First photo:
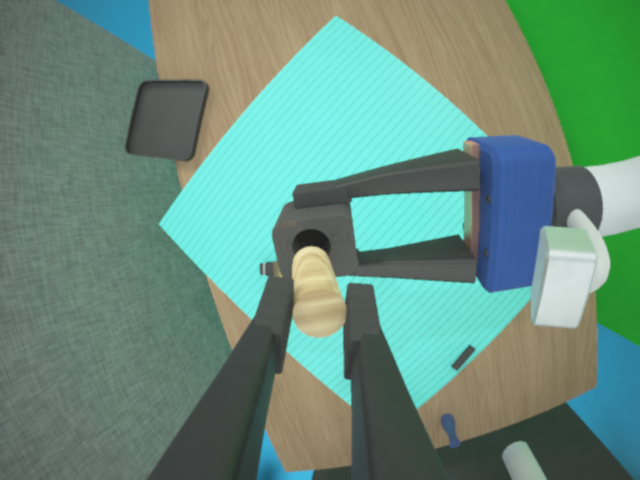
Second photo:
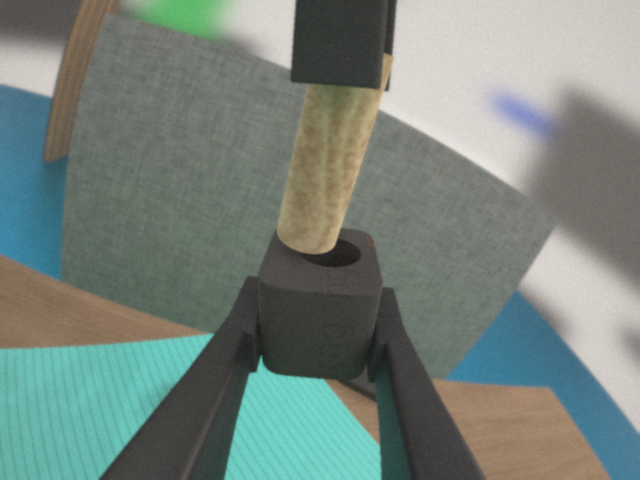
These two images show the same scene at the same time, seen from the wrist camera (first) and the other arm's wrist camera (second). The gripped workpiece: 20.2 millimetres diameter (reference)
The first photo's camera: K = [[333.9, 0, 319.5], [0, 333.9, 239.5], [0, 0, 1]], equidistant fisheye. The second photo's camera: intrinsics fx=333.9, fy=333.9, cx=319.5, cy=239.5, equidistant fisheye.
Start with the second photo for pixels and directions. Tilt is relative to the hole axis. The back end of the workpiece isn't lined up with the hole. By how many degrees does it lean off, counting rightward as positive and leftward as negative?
+10°
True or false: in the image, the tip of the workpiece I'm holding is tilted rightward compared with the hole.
False
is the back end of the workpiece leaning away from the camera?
no
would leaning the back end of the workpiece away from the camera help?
yes
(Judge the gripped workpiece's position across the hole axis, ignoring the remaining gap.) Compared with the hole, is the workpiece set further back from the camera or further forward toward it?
Further back
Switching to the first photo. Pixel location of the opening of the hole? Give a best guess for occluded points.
(311, 246)
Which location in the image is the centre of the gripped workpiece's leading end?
(311, 264)
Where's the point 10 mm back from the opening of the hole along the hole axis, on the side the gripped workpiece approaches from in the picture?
(310, 255)
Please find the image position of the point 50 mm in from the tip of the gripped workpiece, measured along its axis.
(317, 301)
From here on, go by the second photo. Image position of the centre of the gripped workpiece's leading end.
(306, 234)
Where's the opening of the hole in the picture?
(330, 251)
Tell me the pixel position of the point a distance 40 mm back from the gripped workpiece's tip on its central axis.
(337, 120)
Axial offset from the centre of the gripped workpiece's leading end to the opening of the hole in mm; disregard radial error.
4.9 mm
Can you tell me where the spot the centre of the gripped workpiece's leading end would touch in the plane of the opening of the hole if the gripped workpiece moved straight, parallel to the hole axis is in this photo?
(305, 247)
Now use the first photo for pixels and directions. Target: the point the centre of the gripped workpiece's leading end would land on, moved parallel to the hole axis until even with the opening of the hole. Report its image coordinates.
(311, 260)
